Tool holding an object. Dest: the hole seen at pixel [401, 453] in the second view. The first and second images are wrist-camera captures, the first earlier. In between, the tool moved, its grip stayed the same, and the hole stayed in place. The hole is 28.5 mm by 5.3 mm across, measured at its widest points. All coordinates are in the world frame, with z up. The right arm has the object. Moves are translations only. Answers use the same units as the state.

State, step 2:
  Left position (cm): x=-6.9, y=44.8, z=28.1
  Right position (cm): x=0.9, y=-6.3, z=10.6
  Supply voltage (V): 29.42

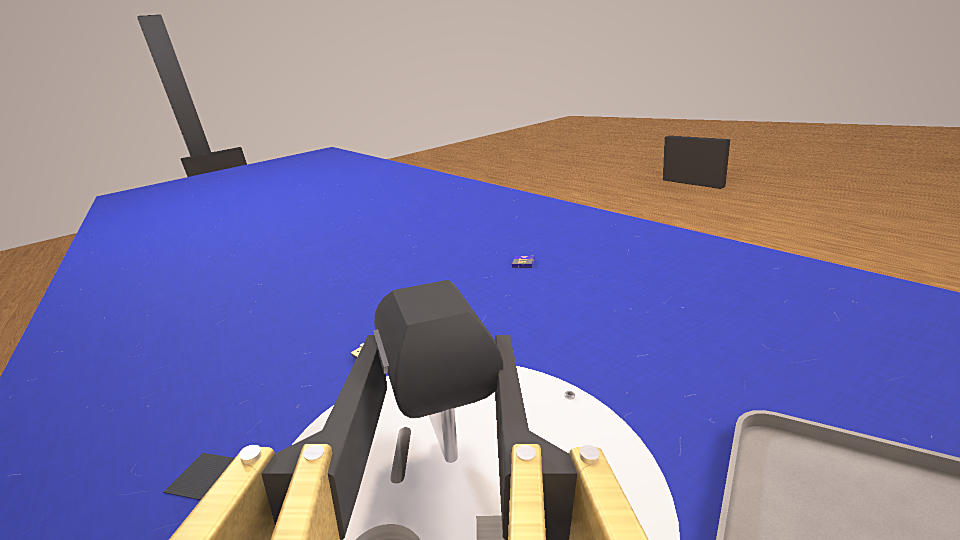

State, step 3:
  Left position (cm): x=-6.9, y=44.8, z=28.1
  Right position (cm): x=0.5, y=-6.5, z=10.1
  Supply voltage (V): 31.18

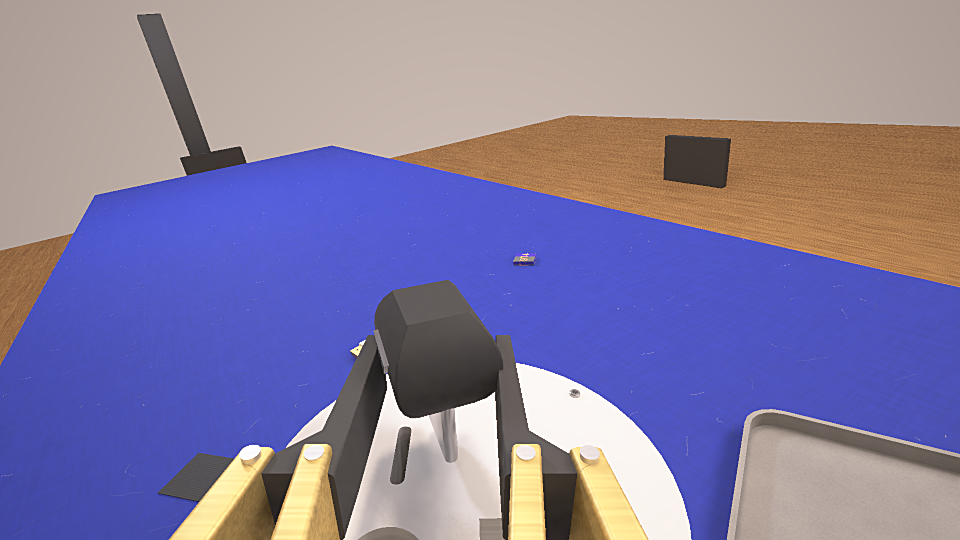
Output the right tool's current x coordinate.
0.5
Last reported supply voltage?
31.18 V
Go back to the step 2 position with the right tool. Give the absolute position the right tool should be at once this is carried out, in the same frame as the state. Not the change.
x=0.9, y=-6.3, z=10.6
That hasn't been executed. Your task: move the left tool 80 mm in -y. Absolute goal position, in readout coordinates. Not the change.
x=-6.9, y=36.8, z=28.1
